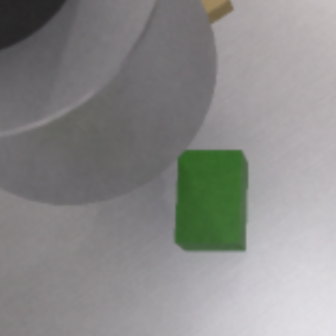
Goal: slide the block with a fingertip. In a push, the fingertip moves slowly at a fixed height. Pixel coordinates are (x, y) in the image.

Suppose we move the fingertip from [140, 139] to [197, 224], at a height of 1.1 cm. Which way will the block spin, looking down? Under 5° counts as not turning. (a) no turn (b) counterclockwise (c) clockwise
b
